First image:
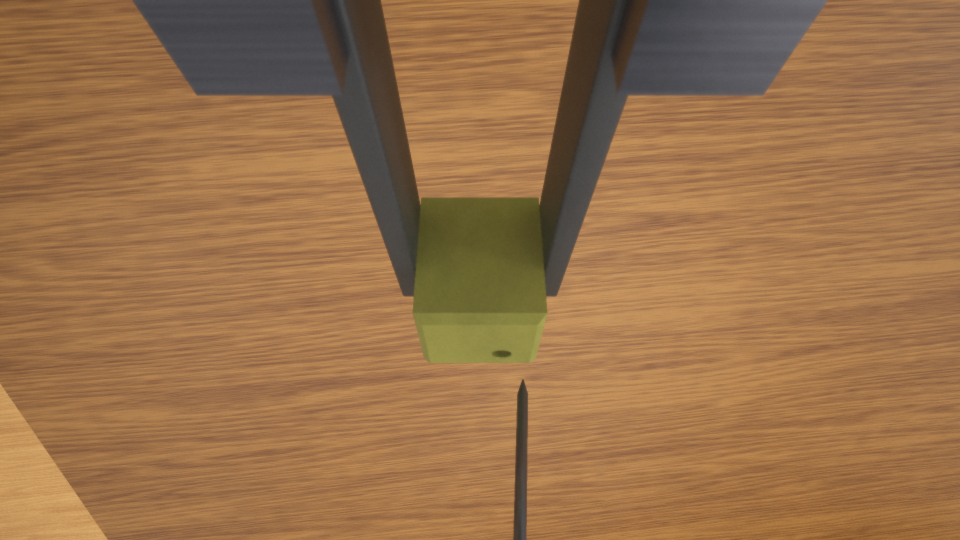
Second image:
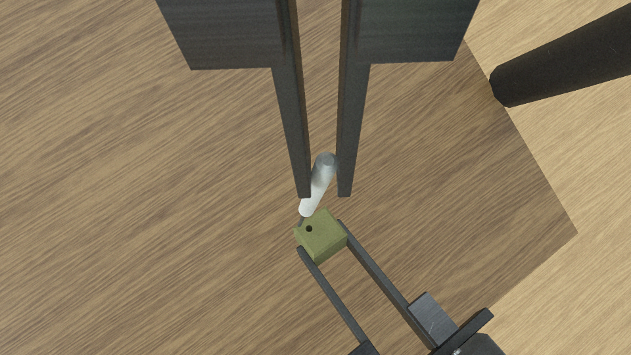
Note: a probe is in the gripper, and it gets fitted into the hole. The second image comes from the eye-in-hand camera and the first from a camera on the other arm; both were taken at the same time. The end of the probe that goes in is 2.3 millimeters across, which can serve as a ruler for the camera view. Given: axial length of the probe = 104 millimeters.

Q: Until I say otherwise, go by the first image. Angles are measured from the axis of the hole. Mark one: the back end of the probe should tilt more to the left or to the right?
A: right
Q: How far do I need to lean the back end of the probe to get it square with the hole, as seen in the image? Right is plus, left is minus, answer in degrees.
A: 4°
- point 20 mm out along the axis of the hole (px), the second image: [307, 217]
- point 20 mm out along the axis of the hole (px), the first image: [503, 451]
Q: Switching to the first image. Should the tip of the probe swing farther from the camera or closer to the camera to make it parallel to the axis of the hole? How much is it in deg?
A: closer, 11°
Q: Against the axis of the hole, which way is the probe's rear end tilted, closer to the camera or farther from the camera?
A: closer
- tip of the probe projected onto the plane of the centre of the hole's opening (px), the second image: [299, 228]
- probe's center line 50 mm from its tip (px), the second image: [308, 204]
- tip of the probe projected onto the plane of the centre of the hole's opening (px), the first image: [522, 360]
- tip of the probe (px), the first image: [523, 379]
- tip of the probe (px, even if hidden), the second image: [298, 226]
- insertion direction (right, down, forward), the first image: [0.00, -0.85, 0.52]
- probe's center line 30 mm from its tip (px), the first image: [520, 530]
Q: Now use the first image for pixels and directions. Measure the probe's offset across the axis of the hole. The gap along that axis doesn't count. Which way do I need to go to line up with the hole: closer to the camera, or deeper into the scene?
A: Closer to the camera.
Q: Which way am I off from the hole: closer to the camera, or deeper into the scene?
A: Deeper into the scene.
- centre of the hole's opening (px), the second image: [309, 228]
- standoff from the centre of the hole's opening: 4.3 mm
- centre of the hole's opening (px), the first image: [501, 354]
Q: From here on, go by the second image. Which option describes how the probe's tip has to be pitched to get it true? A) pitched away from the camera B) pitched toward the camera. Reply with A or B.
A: B
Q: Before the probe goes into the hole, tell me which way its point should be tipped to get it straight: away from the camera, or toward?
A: Toward
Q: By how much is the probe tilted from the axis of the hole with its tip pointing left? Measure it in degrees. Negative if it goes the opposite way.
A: 8
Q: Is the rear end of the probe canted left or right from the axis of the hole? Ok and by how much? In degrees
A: right, 8°
